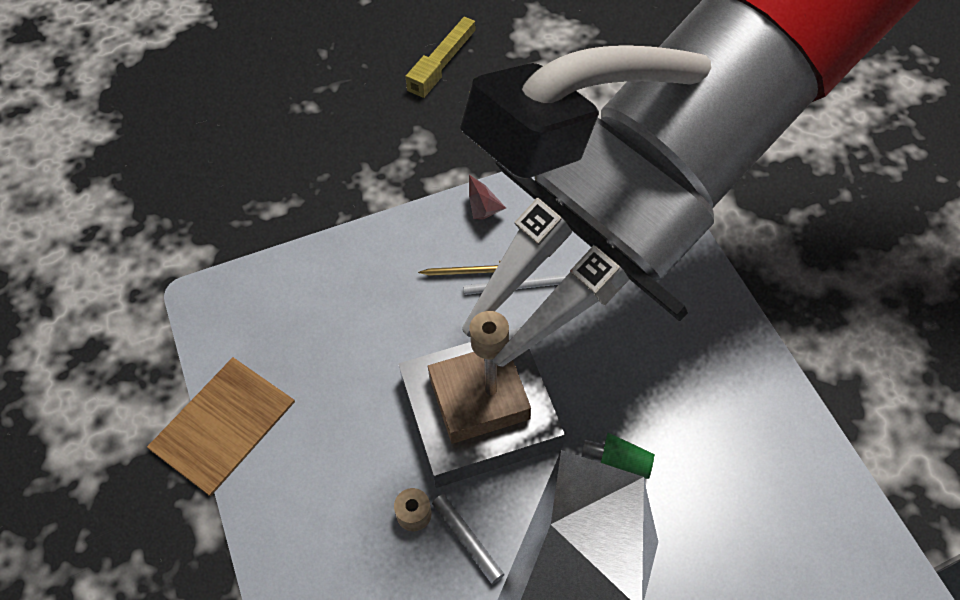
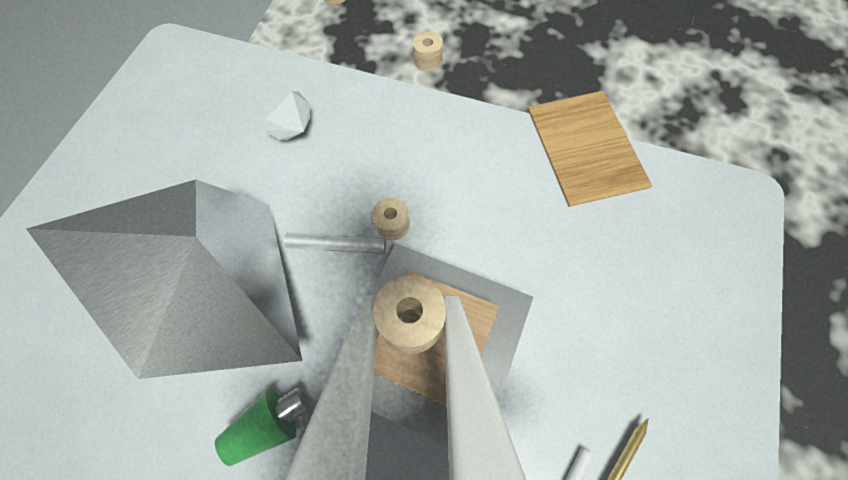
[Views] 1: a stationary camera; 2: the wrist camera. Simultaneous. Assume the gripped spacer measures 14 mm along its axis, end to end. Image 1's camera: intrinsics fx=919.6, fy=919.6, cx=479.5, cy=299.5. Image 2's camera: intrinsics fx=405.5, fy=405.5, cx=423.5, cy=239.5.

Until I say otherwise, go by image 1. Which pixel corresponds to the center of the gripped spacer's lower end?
(490, 342)

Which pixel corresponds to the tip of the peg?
(490, 346)

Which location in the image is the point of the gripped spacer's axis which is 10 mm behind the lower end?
(489, 332)

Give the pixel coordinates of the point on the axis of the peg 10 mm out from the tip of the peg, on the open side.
(490, 336)

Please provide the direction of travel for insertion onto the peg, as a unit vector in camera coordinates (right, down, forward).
[0.02, 0.52, 0.85]

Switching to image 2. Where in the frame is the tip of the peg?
(411, 323)

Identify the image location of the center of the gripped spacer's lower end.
(411, 320)

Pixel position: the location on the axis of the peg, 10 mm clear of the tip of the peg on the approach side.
(409, 316)

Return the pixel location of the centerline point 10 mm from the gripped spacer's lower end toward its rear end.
(410, 313)

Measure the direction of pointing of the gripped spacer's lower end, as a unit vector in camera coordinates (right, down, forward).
[0.00, 0.37, 0.93]

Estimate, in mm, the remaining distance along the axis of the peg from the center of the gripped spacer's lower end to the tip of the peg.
3.4 mm

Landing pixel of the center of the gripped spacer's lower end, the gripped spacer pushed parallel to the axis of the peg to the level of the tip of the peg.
(411, 322)

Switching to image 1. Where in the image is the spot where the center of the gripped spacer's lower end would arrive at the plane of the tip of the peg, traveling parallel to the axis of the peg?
(490, 346)

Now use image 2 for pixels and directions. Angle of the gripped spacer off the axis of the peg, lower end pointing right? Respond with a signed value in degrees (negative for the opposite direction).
-2
